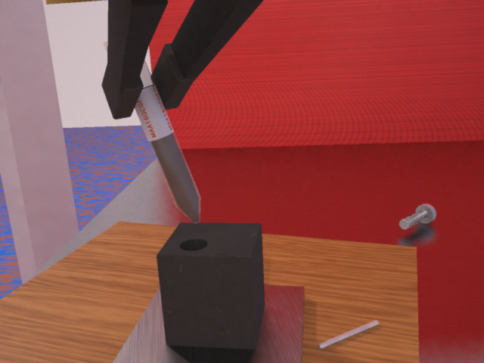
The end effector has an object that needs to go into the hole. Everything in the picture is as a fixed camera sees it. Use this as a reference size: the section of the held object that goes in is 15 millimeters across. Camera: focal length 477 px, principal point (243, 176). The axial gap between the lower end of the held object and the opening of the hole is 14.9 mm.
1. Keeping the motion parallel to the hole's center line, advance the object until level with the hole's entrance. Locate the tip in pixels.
(198, 245)
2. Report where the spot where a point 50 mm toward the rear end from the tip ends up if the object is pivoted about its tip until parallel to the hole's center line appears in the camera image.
(190, 139)
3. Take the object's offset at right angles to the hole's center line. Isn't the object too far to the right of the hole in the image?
Yes
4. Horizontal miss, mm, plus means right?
3.1 mm
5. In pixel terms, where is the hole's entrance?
(193, 244)
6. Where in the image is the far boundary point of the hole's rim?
(193, 239)
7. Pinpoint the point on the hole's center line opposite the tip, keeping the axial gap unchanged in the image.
(191, 221)
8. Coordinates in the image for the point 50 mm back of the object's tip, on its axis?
(164, 144)
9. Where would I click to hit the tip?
(196, 222)
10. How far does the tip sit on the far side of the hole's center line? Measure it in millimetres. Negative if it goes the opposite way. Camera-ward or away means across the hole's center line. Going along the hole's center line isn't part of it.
-2.0
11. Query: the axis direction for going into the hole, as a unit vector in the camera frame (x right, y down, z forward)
[0.05, 0.96, 0.28]
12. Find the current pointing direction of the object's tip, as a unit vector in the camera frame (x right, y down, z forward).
[0.33, 0.90, 0.28]
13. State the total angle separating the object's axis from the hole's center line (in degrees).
17°
